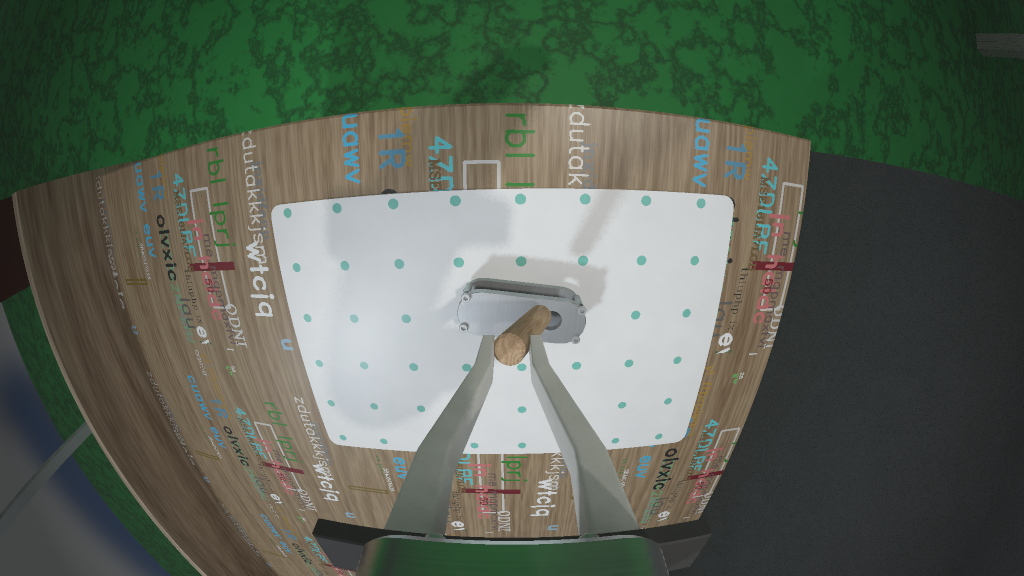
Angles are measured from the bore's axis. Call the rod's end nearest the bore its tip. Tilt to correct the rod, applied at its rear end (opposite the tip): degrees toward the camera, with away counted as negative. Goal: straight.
-17°

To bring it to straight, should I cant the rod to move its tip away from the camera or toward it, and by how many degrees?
Tip toward the camera, 17°

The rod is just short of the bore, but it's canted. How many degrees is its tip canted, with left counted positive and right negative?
-10°

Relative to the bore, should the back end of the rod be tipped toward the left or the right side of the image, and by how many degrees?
Toward the right side, 10 degrees

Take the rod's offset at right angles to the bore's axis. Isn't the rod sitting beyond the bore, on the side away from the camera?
No

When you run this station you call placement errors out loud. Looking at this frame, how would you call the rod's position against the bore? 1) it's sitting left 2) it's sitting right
1
